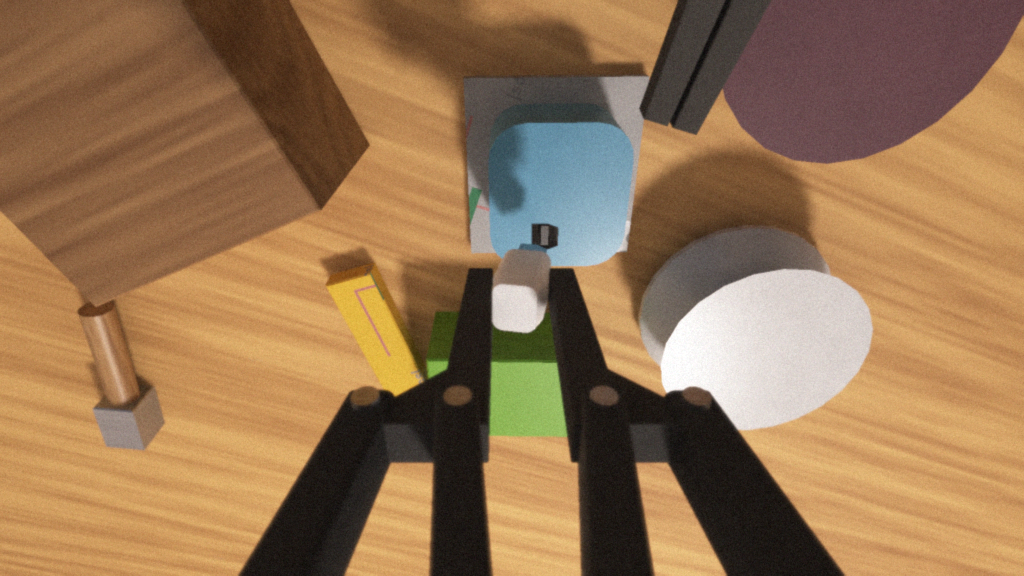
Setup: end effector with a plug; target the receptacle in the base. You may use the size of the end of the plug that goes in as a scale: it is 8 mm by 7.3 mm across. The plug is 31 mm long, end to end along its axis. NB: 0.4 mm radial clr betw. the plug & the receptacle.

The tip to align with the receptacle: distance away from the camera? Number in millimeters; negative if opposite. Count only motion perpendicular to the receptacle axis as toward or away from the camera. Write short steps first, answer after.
Tip at (533, 257), receptacle at (544, 236)
Gap along the axis ≈ 13.7 mm
Pushed straight in, it lands at (531, 235)
Its miss has a component of 2.9 px nearer to the camera
Scale that way ≈ 3.0 px/mm
Offset = 2.9 / 3.0 = 1.0 mm
Answer: 1.0

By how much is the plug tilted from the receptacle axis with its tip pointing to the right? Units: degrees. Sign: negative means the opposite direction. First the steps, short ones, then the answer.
Tip at (533, 257)
30 mm back along its center line: (515, 306)
If it were straight, that would be at (540, 319)
The difference has a component of 23.1 px to the left
At about 4.39 px/mm, that's 23.1 / 4.39 = 5.3 mm
Its tail end leans asin(5.3 / 30) = 10° that way, so its tip points to the right
Answer: 10

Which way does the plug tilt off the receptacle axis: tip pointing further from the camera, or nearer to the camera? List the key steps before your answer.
Tip at (533, 257)
30 mm back along its center line: (515, 306)
If it were straight, that would be at (540, 319)
The difference has a component of 14.1 px nearer to the camera
At about 3.63 px/mm, that's 14.1 / 3.63 = 3.9 mm
Its tail end leans asin(3.9 / 30) = 7° that way, so its tip points further from the camera
Answer: Further

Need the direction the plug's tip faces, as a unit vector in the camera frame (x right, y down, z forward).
[0.19, -0.42, 0.89]

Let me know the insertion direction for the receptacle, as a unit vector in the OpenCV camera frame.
[0.00, -0.52, 0.85]
